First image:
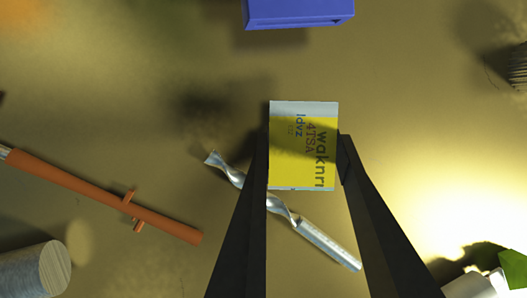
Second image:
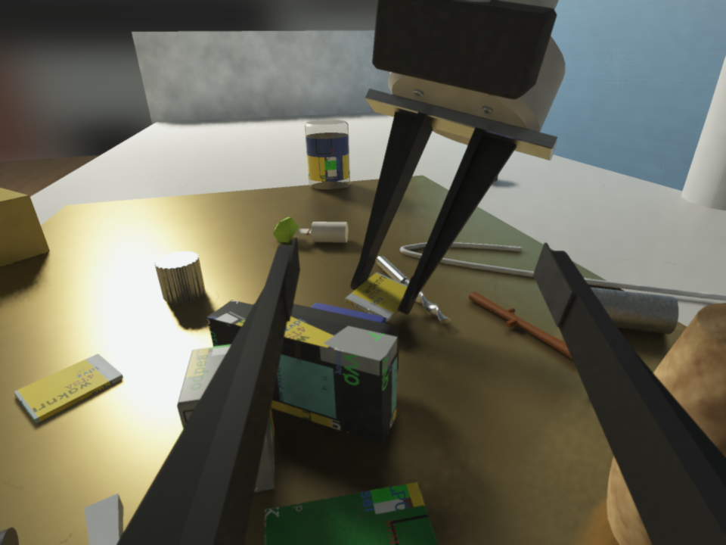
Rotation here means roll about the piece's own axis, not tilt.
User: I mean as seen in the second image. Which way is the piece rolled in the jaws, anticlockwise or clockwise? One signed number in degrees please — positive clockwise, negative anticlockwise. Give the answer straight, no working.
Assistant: 0
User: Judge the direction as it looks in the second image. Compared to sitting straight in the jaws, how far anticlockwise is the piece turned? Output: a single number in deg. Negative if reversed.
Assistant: 0
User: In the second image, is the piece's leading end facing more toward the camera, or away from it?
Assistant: toward
